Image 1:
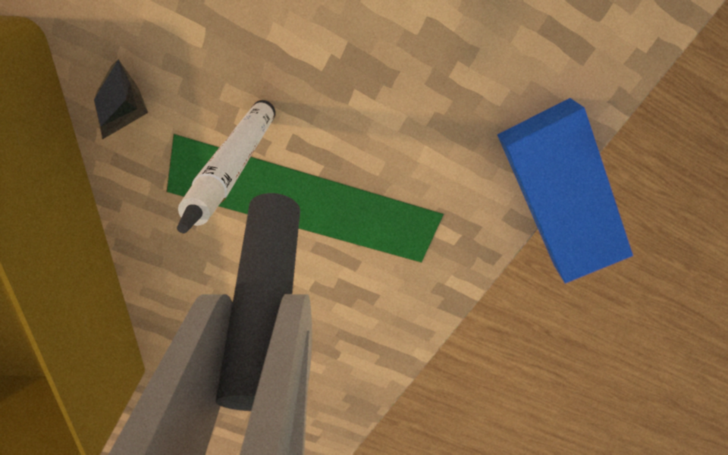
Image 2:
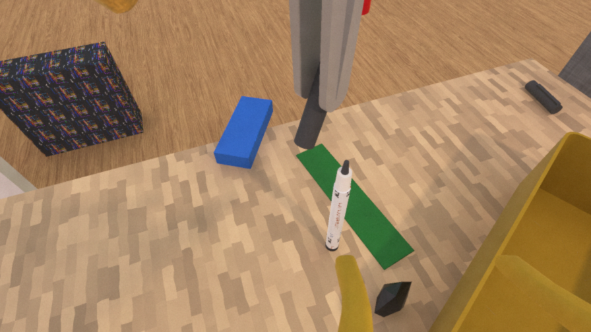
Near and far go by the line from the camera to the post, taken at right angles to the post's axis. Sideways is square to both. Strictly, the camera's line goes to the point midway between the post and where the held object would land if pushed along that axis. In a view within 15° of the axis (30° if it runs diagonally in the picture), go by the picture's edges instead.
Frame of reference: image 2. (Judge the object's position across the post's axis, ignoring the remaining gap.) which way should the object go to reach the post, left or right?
right
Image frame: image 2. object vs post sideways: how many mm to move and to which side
27.3 mm, right
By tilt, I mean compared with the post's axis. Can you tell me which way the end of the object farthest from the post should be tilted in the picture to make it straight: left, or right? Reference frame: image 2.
Left
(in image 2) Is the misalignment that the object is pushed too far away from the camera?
Yes
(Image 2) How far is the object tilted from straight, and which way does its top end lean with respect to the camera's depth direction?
22 degrees, top end away from the camera
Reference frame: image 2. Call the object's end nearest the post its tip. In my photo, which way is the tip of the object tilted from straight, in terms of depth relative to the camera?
Toward the camera
